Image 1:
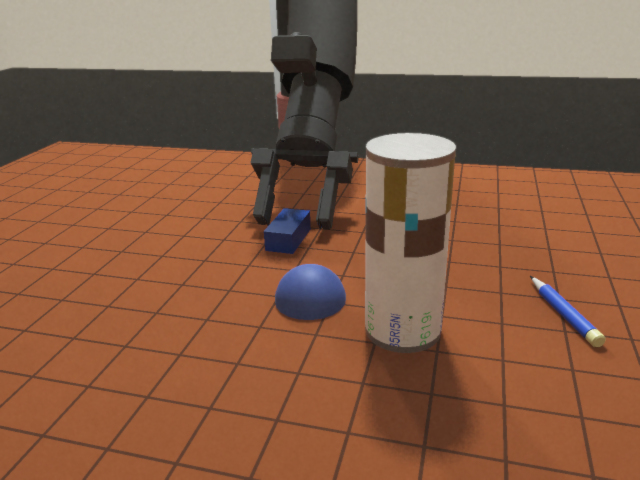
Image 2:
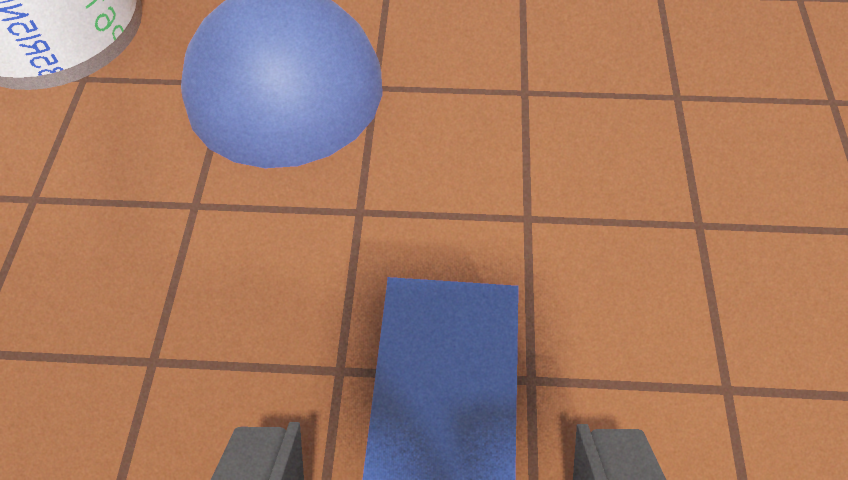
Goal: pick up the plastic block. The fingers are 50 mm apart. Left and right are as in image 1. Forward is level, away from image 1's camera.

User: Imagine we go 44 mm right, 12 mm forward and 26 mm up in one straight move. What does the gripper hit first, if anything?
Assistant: The plastic block
